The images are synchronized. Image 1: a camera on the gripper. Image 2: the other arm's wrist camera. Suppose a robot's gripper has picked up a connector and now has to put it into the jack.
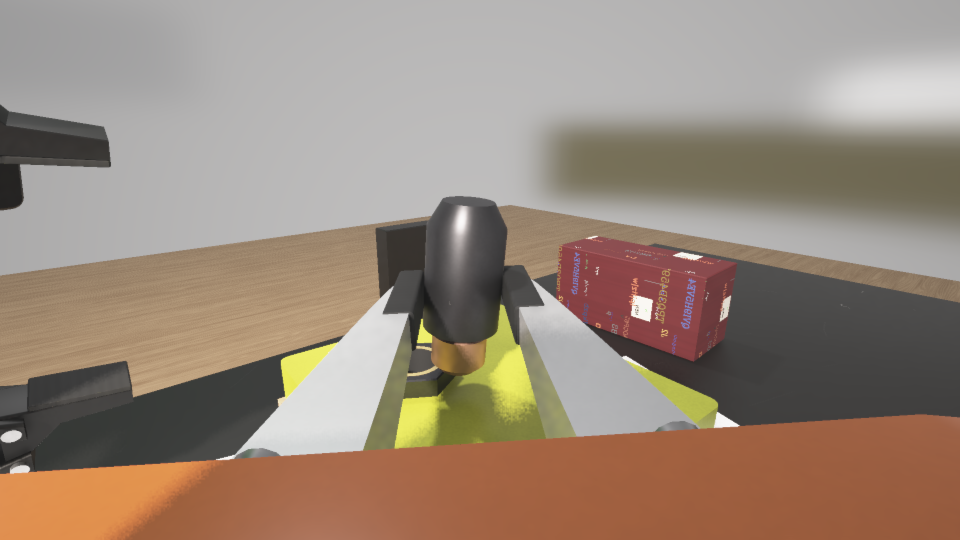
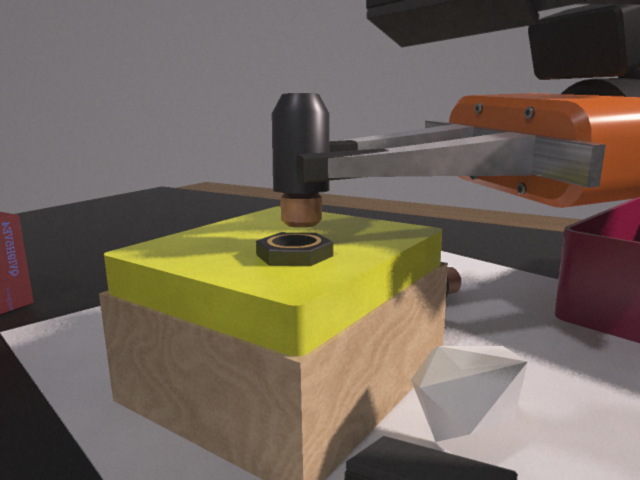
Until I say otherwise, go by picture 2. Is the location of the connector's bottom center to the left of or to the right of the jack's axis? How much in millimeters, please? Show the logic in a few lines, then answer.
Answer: Bottom at [301, 225], jack at [294, 240]
Gap along the axis ≈ 1.9 mm
Pushed straight in, it lands at [301, 229]
Its miss has a component of 7.5 px to the right
Scale that way ≈ 2.57 px/mm
Offset = 7.5 / 2.57 = 2.9 mm
Final answer: right, 2.9 mm

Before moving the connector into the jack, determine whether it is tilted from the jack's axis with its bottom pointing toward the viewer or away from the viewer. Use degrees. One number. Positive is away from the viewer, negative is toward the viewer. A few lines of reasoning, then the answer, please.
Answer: If it were straight, the connector would be seen about 76° from end-on
It's seen about 81° from end-on
Its back end leans 81 - 76 = 5° away from the viewer, so its bottom points toward the viewer
Final answer: -5

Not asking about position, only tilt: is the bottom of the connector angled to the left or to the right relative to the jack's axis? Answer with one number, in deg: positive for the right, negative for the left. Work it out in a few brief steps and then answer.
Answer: Bottom at [301, 225]
50 mm back along its center line: [300, 97]
If it were straight, that would be at [298, 96]
The difference has a component of 1.9 px to the right
At about 2.62 px/mm, that's 1.9 / 2.62 = 0.7 mm
Its back end leans asin(0.7 / 50) = 1° that way, so its bottom points to the left
Final answer: -1

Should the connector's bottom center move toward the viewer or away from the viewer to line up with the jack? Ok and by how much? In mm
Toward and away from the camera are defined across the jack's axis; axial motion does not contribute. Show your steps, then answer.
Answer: Picture 2: bottom at [301, 225], jack at [294, 240]
Picture 1: bottom at [457, 365], jack at [412, 360]
Let g be the gap along the axis, d the offset away from picture 2's camera, and s the offset to the right in picture 2
s ≈ 2.9 mm
In picture 2 it looks 6.1 mm out along the axis: 0.96 g + 0.26 d = 6.1
In picture 1 it looks 13.7 mm across the axis (right is positive): 0.92 d - 0.4 s = 13.7
Solving: g = 2.0 mm, d = 16.2 mm
Final answer: toward, 16.2 mm
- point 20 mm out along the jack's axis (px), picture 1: [409, 302]
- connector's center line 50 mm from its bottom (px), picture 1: [468, 204]
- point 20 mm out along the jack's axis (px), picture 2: [292, 187]
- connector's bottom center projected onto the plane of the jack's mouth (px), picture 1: [457, 371]

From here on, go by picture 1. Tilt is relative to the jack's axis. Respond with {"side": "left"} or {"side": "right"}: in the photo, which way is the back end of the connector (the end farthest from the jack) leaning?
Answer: {"side": "right"}

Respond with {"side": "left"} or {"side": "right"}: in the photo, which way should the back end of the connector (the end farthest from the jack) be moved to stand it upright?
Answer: {"side": "left"}

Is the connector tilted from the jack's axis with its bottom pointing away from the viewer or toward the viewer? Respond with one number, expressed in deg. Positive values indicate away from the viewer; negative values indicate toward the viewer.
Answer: 2

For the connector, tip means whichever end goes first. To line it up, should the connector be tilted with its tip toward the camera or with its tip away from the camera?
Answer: Tilt it 2° with its tip toward the camera.
